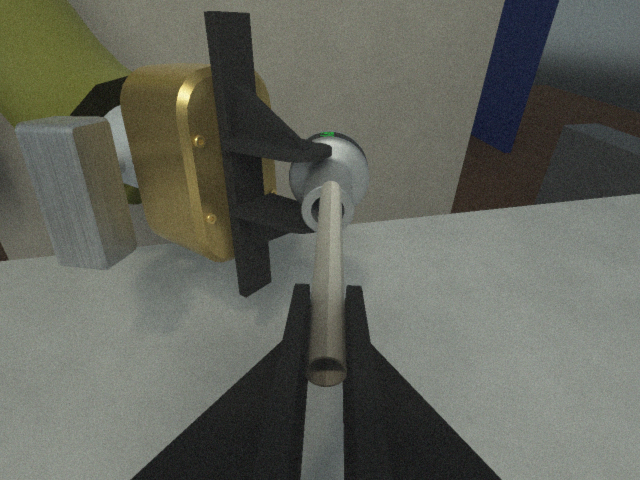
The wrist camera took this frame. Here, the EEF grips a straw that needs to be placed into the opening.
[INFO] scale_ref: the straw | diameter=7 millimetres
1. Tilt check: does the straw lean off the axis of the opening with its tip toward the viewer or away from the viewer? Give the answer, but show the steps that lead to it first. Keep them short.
If it were straight, the straw would be seen about 20° from end-on
It's seen about 22° from end-on
Its back end leans 22 - 20 = 2° away from the viewer, so its tip points toward the viewer
Answer: toward
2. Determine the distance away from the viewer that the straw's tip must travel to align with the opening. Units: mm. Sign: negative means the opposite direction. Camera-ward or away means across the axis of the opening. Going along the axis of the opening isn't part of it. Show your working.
Tip at (330, 190), opening at (327, 211)
Gap along the axis ≈ 0.3 mm
Pushed straight in, it lands at (330, 190)
Its miss has a component of 20.7 px toward the viewer
Scale that way ≈ 2.71 px/mm
Offset = 20.7 / 2.71 = 7.6 mm
Answer: 7.6
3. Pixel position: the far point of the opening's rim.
(327, 226)
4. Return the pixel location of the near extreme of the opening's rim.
(328, 195)
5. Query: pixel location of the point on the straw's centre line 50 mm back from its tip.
(328, 272)
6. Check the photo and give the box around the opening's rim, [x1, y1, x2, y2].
[311, 195, 344, 226]
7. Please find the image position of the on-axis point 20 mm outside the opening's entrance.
(326, 236)
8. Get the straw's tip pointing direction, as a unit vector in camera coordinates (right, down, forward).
[0.04, -0.48, 0.88]
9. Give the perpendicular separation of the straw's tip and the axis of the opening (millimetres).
7.7 mm
